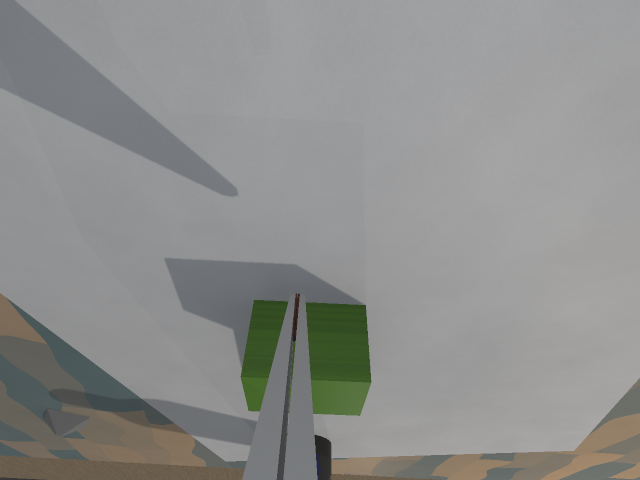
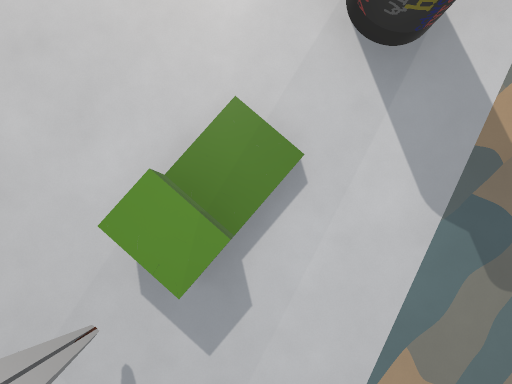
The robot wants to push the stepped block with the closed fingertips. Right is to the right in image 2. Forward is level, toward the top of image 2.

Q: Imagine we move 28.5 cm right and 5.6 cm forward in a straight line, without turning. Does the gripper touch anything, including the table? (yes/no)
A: no
